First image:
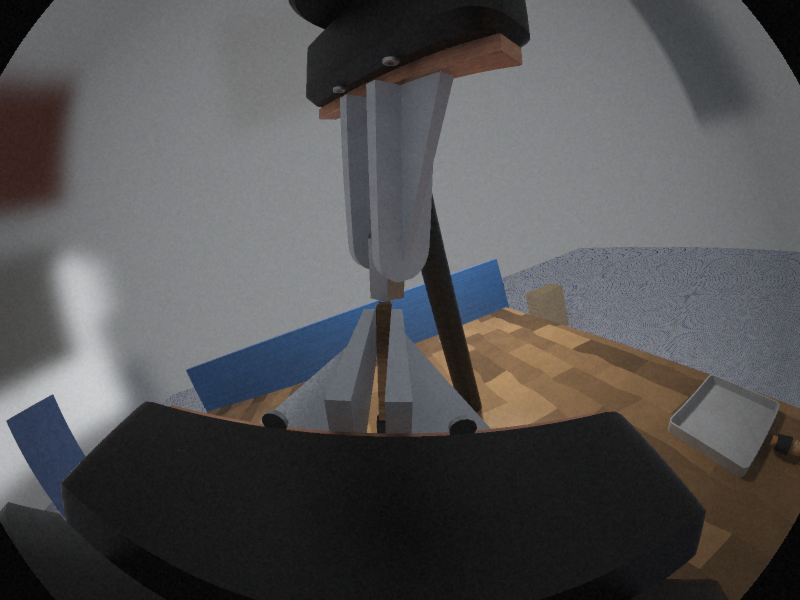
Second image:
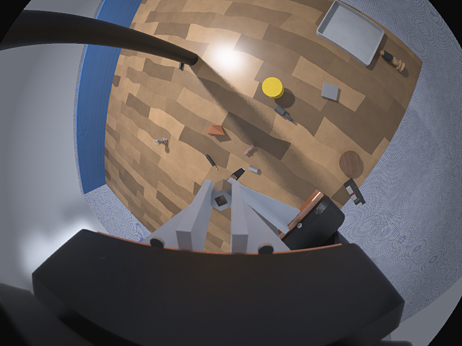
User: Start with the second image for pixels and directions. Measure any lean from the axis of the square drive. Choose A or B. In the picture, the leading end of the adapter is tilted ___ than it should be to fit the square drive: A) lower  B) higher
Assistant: B
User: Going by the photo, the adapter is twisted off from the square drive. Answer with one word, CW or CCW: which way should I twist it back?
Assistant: CCW
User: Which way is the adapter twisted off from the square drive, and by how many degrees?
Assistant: Clockwise, 26°
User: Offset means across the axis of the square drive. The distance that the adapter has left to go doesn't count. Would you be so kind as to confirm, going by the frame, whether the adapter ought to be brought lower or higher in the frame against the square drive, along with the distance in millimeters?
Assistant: Lower, 0.8 mm
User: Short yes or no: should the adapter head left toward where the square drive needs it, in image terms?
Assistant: Yes
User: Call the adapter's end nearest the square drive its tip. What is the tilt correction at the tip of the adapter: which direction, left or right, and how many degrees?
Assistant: Right, 10°
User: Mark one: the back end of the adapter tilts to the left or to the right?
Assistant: right
